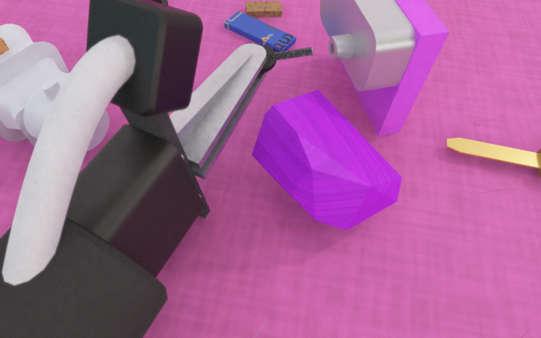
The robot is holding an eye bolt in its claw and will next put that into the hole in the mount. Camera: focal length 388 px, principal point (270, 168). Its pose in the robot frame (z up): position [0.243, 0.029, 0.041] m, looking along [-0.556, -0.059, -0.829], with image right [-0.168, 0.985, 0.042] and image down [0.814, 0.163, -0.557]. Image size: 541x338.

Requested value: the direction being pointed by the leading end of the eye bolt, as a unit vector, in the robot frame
[-0.31, 0.94, 0.11]

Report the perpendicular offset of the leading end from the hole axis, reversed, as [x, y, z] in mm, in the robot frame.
[-0.2, -0.1, -0.4]

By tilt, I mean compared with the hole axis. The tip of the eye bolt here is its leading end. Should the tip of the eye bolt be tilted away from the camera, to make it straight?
Yes

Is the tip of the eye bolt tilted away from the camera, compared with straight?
No

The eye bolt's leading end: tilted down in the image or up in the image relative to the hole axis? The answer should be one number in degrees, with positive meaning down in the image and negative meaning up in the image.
-1
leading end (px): (312, 51)
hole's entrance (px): (332, 48)
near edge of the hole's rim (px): (334, 48)
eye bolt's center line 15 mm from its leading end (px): (285, 55)
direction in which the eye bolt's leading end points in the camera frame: [0.99, -0.16, 0.03]
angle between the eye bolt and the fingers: 53°
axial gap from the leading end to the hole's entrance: 12.0 mm
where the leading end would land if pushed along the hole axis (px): (332, 48)
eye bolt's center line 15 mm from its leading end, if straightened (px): (286, 54)
